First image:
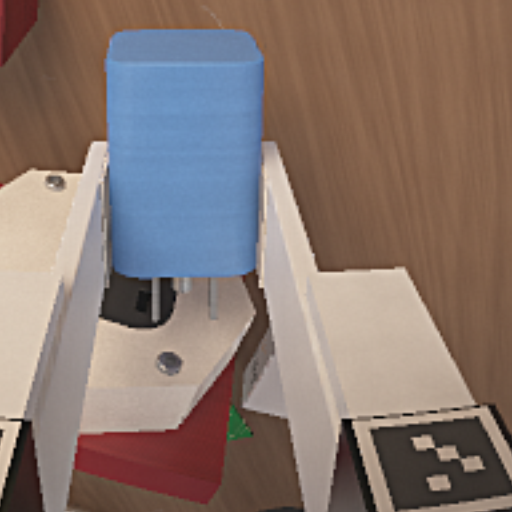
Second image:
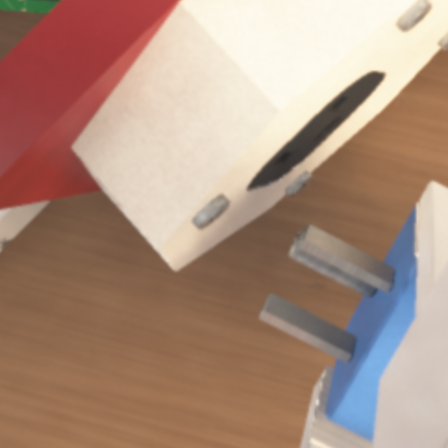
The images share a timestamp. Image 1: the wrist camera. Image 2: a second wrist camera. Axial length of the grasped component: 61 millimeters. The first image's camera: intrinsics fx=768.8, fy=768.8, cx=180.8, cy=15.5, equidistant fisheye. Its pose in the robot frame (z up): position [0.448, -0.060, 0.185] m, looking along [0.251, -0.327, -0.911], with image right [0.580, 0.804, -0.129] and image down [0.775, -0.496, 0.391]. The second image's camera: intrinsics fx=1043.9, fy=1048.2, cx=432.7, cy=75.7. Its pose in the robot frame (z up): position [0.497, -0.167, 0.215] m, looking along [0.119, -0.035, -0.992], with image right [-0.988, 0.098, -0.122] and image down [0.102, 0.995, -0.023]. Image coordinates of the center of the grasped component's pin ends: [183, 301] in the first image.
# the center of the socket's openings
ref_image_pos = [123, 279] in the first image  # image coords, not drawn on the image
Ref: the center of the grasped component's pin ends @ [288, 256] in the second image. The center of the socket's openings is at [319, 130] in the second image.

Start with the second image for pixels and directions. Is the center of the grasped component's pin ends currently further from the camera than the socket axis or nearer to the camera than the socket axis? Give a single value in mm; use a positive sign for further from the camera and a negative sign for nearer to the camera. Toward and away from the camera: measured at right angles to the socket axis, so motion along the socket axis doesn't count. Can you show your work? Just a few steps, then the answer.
The second image: leading end at [288, 256], socket at [319, 130]
The first image: leading end at [183, 301], socket at [123, 279]
Let g be the gap along the axis, d the offset away from the second image's camera, and s the offset to the right in the second image
s ≈ -17.1 mm
In the second image it looks 11.1 mm out along the axis: 0.99 g + 0.14 d + 0.01 s = 11.1
In the first image it looks -0.4 mm out along the axis: 0.72 g + 0.69 d + 0.13 s = -0.4
Solving: g = 12.9 mm, d = -10.8 mm
Answer: -10.8
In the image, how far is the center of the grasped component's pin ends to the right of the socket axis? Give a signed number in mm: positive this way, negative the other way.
-17.1
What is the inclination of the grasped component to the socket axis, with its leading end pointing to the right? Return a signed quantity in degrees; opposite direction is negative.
-20
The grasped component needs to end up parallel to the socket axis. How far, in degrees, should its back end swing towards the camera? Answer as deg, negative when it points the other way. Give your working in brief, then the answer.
If it were straight, the grasped component would be seen about 86° from end-on
It's seen about 93° from end-on
Its back end leans 93 - 86 = 7° further from the camera, so its leading end points nearer to the camera
Answer: 7
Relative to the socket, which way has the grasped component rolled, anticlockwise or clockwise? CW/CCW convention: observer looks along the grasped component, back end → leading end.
Anticlockwise
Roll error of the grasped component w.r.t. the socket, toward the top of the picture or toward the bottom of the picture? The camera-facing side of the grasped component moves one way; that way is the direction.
Down
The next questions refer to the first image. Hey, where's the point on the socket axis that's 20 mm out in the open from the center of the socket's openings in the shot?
[142, 223]
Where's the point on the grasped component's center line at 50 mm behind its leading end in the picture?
[183, 94]
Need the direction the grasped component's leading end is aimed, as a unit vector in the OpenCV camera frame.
[0.00, 0.98, 0.19]
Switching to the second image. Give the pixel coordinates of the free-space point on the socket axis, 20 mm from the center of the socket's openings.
[400, 218]
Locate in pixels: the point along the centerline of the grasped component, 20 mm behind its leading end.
[403, 315]
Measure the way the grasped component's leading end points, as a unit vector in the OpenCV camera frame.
[-0.88, -0.47, -0.09]
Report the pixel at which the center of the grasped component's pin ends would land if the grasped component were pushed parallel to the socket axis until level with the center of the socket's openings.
[233, 195]
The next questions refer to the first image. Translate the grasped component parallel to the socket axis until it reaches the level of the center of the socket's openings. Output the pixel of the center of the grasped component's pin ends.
[168, 335]
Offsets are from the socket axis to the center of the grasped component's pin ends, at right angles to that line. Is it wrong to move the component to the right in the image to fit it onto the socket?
Yes
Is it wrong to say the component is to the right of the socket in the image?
No
